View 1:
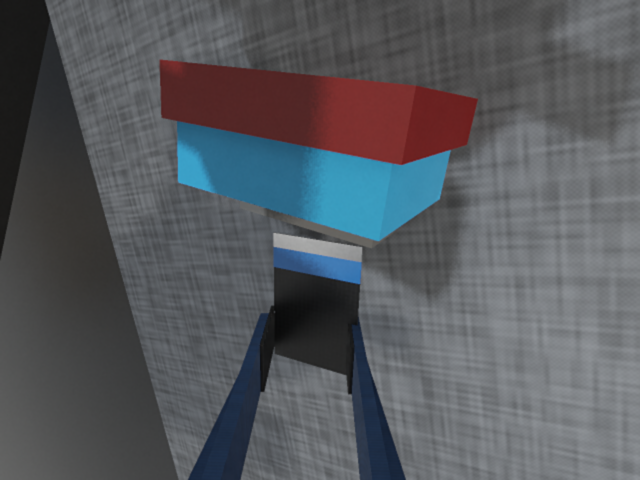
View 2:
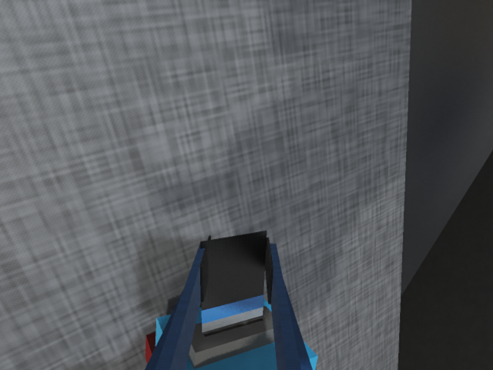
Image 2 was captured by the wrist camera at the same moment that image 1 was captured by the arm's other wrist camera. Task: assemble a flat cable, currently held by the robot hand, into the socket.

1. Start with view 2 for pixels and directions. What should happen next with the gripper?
Swing the flat cable's rear end 5° right and 4° to the far side, pivoting on its leading end. Twist it 6° counterclockwise, as seen from its rear end. Shift the flat cable 0.8 mm right and 3.4 mm to the far side. Then slide it straight in.
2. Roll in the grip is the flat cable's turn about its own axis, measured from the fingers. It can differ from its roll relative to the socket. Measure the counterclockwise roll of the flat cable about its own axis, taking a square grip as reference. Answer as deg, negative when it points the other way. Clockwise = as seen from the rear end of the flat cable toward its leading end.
24
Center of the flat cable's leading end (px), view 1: (316, 239)
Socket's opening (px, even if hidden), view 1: (314, 220)
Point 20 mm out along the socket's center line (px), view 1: (307, 286)
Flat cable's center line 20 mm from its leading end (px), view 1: (314, 308)
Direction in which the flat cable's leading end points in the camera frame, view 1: [0.03, -0.95, -0.30]
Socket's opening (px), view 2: (235, 326)
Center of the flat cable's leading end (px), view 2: (233, 323)
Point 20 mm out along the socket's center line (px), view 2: (240, 283)
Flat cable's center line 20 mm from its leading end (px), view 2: (234, 279)
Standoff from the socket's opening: 4.1 mm
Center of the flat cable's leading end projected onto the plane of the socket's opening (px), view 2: (232, 331)
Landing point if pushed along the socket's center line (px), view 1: (317, 224)
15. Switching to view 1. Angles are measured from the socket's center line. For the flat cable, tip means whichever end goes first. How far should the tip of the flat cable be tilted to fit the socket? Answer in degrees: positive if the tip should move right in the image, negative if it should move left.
+5°
